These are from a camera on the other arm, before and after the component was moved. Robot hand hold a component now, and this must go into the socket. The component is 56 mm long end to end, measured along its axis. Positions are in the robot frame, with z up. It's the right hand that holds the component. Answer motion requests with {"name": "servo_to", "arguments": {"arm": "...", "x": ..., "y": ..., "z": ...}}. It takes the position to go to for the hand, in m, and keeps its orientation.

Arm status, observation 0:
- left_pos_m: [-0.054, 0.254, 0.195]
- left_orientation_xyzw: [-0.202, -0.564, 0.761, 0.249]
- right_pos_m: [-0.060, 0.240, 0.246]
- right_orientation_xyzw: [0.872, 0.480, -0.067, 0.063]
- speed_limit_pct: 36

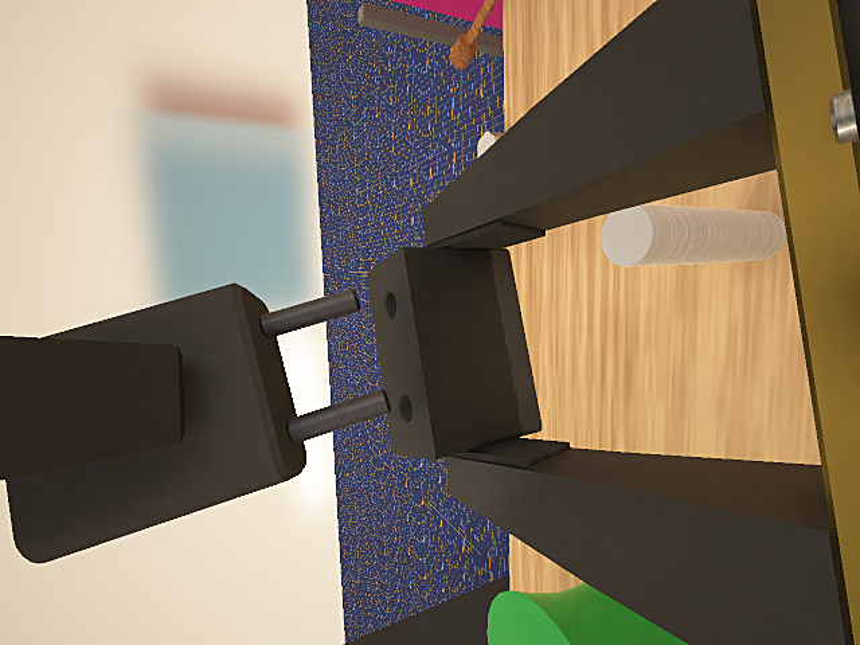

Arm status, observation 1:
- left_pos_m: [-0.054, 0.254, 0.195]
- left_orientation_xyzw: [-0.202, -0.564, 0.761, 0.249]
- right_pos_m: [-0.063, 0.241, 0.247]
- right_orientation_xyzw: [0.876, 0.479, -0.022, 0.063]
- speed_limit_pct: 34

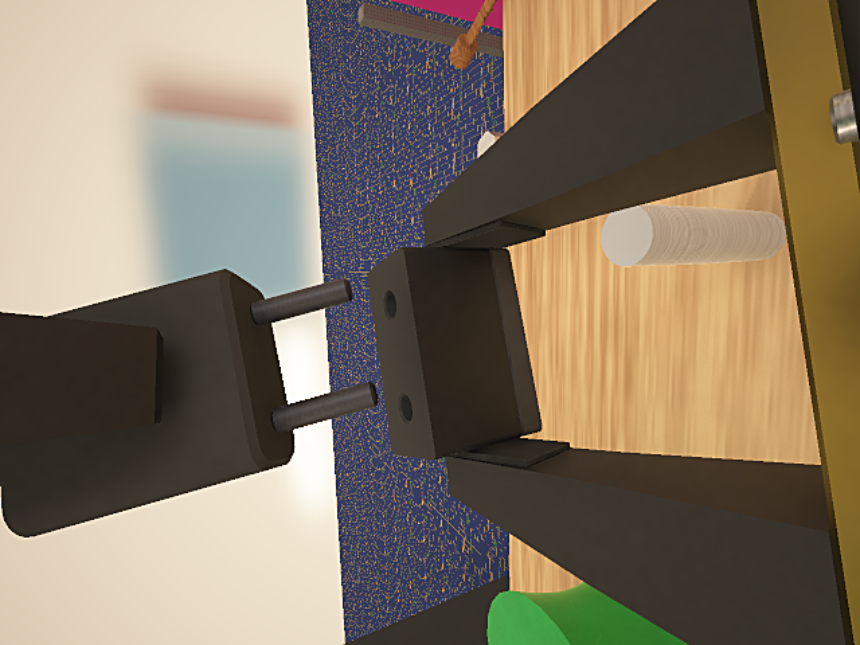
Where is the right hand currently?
[-0.063, 0.241, 0.247]
